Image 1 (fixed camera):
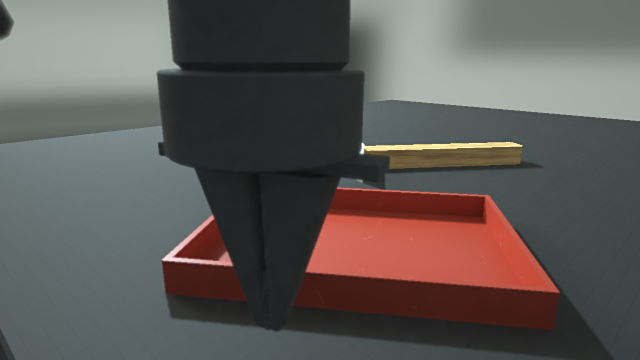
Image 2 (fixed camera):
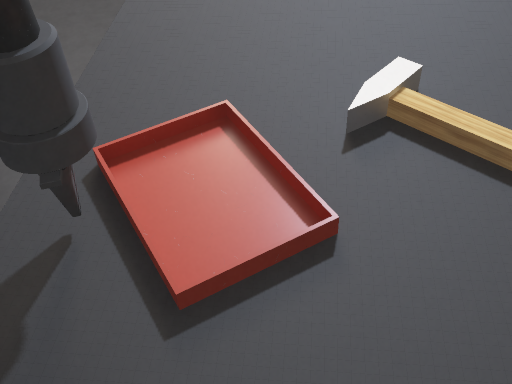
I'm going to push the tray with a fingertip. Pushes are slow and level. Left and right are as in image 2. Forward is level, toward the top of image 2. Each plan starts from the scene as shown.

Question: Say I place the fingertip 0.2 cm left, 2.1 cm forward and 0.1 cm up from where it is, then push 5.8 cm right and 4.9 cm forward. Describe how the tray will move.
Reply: It slides, and turns clockwise by about 20° (seen from above).

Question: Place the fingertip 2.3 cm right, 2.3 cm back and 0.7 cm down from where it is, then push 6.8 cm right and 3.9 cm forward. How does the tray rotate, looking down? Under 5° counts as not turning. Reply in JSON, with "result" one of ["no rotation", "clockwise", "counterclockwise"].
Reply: {"result": "no rotation"}

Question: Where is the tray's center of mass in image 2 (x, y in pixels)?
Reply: (207, 192)

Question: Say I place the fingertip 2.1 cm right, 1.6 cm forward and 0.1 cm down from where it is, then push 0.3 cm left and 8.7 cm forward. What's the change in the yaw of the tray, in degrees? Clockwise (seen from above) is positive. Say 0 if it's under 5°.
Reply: 12

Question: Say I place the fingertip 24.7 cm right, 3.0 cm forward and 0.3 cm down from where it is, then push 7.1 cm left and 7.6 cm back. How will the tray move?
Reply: It slides, and turns clockwise by about 25° (seen from above).

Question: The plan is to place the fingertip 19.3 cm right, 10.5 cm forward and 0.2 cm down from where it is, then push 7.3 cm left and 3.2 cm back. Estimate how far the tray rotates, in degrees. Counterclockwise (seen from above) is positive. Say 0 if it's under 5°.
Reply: 15

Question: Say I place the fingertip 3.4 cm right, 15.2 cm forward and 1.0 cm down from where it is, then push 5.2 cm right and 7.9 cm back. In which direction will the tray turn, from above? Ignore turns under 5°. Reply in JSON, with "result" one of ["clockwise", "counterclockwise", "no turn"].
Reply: {"result": "no turn"}

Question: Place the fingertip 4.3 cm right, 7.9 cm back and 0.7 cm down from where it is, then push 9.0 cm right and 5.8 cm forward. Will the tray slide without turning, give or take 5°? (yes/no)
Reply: no

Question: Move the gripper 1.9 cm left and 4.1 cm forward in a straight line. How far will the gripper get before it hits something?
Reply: All the way

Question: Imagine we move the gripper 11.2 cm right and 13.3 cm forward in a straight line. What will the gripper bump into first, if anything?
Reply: The tray
